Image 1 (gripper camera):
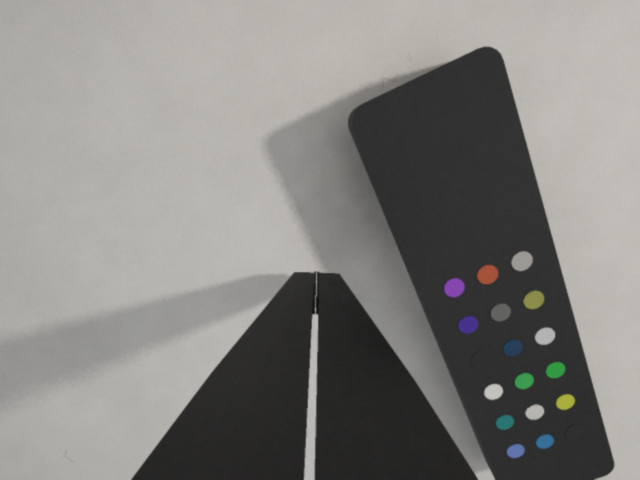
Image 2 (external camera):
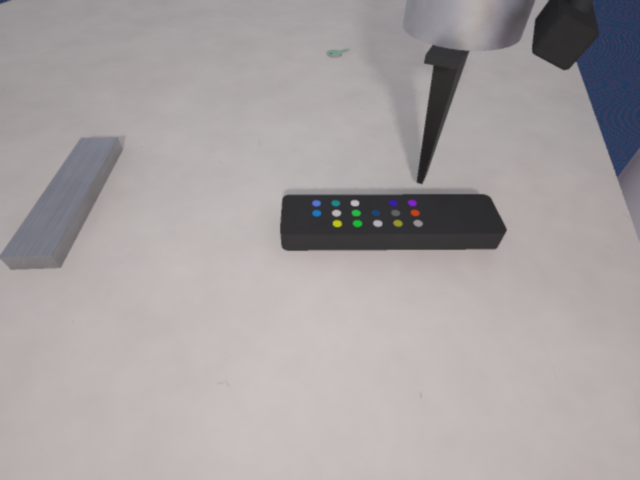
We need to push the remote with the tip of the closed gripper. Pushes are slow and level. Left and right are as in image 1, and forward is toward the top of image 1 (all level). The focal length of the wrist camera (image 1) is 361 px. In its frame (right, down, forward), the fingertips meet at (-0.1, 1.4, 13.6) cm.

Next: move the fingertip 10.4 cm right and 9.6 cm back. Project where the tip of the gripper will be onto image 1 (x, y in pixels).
(544, 473)

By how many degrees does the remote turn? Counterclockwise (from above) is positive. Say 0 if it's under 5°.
13

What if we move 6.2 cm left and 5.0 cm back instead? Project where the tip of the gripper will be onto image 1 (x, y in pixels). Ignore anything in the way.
(169, 387)

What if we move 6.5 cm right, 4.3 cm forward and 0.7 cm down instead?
(496, 160)

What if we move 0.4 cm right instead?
(327, 277)
